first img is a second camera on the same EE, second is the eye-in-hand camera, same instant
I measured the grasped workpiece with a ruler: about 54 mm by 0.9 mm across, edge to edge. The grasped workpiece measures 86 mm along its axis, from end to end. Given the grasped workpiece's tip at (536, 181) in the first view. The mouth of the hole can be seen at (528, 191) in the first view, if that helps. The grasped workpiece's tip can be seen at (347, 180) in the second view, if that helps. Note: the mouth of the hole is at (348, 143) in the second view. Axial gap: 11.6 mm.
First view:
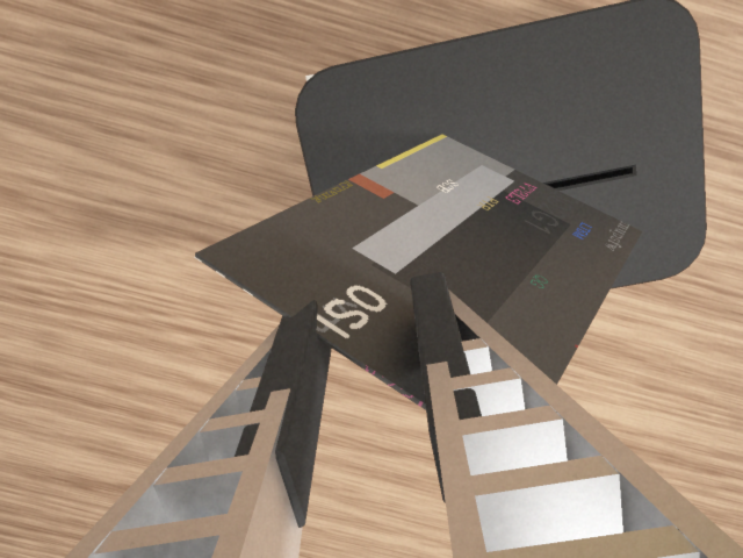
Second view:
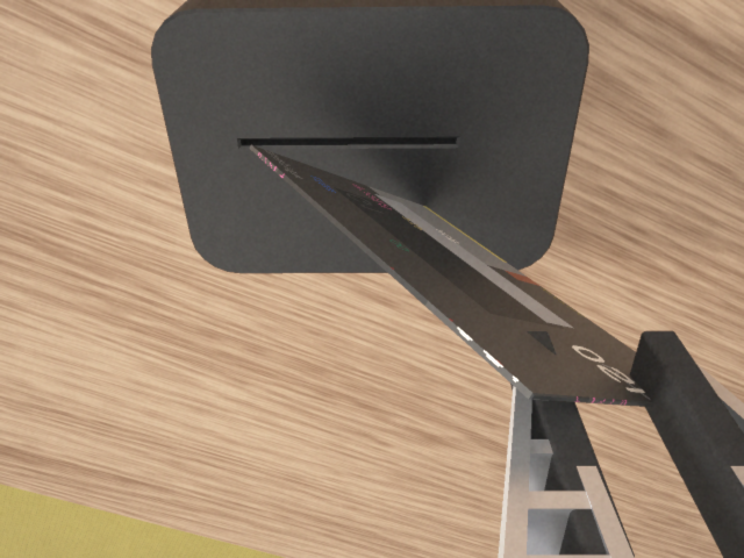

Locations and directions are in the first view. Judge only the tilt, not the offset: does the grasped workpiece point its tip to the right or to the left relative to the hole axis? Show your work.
Tip at (536, 181)
50 mm back along its center line: (449, 255)
If it were straight, that would be at (606, 229)
The difference has a component of 144.8 px to the left
At about 5.79 px/mm, that's 144.8 / 5.79 = 25.0 mm
Its tail end leans asin(25.0 / 50) = 30° that way, so its tip points to the right
Answer: Right
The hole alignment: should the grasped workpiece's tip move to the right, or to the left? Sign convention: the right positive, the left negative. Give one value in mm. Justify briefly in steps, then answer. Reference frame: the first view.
Tip at (536, 181), hole at (528, 191)
Gap along the axis ≈ 11.6 mm
Pushed straight in, it lands at (525, 174)
Its miss has a component of 4.1 px to the left
Scale that way ≈ 3.81 px/mm
Offset = 4.1 / 3.81 = 1.1 mm
Answer: 1.1
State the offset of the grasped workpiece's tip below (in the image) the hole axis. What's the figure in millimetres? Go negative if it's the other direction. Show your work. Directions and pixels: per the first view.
Tip at (536, 181), hole at (528, 191)
Gap along the axis ≈ 11.6 mm
Pushed straight in, it lands at (525, 174)
Its miss has a component of 16.8 px toward the top of the picture
Scale that way ≈ 3.81 px/mm
Offset = 16.8 / 3.81 = 4.4 mm
Answer: -4.4
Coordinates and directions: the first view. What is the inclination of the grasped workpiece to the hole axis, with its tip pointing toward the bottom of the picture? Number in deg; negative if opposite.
-8
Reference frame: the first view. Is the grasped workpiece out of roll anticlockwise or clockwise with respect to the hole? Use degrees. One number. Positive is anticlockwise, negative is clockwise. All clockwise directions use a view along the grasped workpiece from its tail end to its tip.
-31
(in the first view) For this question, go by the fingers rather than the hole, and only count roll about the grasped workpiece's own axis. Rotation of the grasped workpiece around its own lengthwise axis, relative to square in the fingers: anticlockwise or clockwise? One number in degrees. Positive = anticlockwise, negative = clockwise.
-31
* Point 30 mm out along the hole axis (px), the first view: (559, 215)
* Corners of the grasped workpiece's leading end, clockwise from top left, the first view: (447, 136), (636, 228), (634, 231), (446, 139)
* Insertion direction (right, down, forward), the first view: [0.03, -0.31, 0.95]
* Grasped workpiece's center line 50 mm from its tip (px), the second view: (479, 280)
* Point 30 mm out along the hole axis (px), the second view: (342, 201)
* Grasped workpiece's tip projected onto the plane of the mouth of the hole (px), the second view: (349, 159)
